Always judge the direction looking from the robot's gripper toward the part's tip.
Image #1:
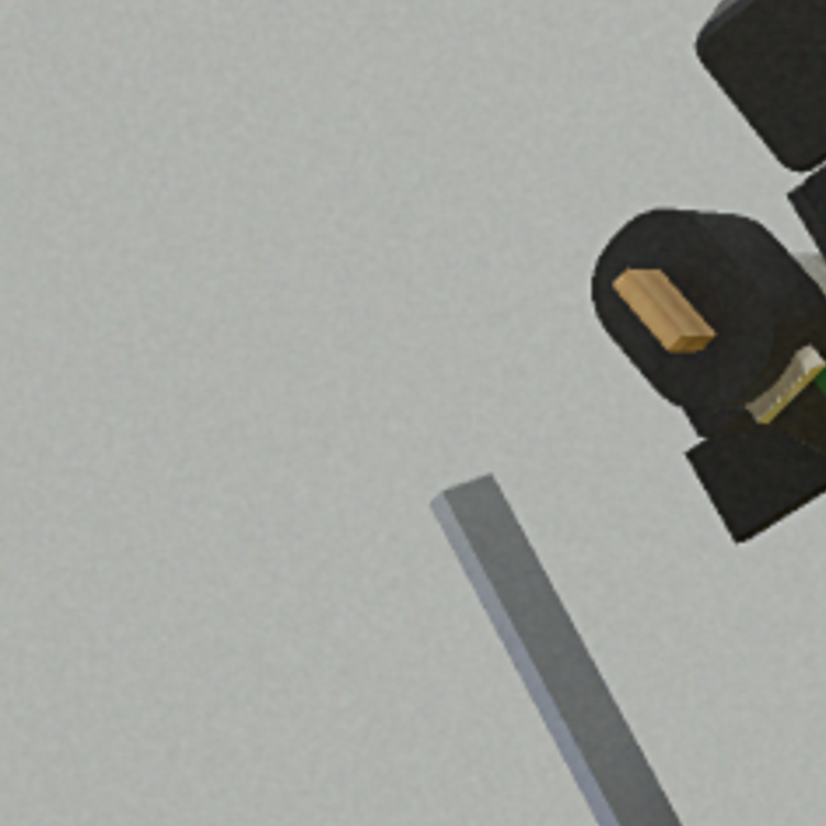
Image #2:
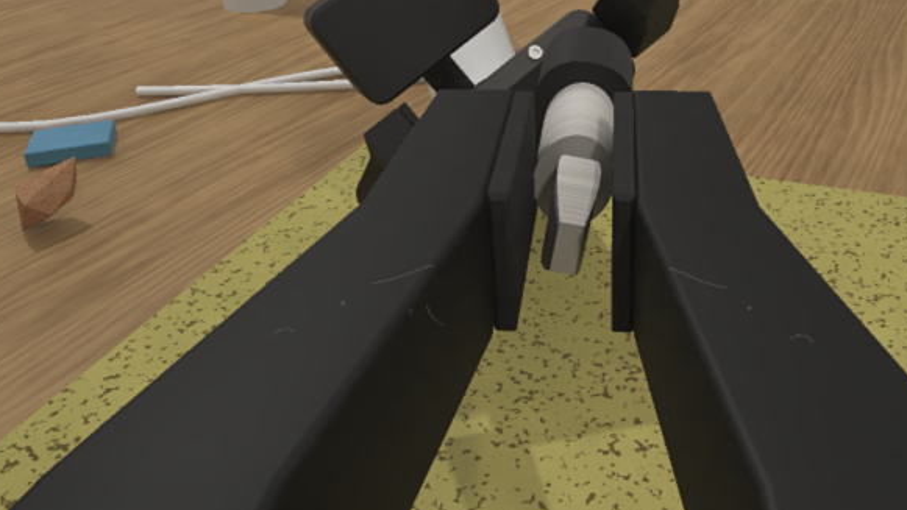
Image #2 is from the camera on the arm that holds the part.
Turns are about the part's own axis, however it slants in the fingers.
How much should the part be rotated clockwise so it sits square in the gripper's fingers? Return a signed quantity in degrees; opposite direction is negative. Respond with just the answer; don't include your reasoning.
-11
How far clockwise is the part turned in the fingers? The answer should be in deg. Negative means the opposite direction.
11
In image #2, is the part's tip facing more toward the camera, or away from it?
away
